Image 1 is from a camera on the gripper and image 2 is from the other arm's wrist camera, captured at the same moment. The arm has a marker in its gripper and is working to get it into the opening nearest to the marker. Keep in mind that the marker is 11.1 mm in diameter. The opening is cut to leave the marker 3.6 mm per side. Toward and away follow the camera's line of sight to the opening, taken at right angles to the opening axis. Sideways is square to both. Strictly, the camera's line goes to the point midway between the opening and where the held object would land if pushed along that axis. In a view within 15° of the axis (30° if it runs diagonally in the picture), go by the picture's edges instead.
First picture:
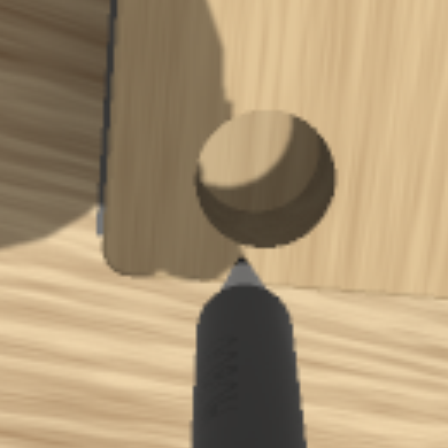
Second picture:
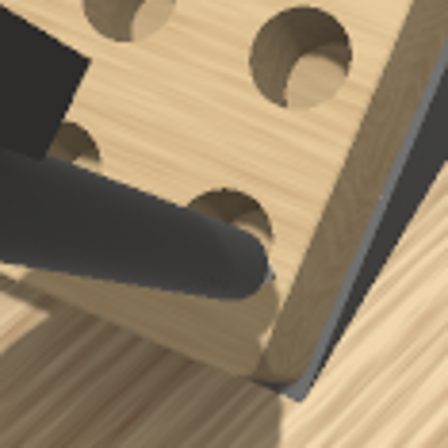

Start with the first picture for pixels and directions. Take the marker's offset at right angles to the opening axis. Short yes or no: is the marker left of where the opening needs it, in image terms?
Yes

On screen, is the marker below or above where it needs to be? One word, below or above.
below

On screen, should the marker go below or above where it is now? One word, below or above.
above

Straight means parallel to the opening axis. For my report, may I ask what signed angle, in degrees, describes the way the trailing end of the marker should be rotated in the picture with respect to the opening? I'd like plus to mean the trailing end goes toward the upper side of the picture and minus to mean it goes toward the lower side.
+4°

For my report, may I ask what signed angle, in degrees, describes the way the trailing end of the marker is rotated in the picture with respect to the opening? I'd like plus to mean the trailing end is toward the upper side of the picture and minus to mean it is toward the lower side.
-4°

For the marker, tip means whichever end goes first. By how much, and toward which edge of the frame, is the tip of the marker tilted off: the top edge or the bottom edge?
4° toward the top edge

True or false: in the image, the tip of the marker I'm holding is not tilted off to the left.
True

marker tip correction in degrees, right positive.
-2

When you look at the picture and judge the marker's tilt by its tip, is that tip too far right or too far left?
The tip is too far right.
